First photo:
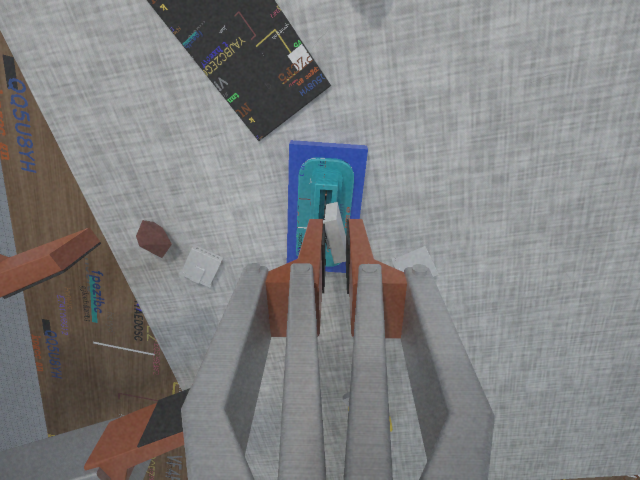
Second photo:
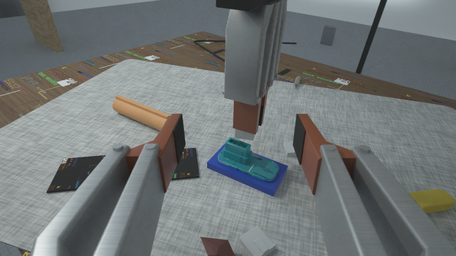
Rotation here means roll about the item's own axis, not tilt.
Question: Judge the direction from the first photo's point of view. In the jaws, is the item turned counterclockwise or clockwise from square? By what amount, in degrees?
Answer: Counterclockwise, 13°
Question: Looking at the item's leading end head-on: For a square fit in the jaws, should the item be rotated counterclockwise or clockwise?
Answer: Counterclockwise
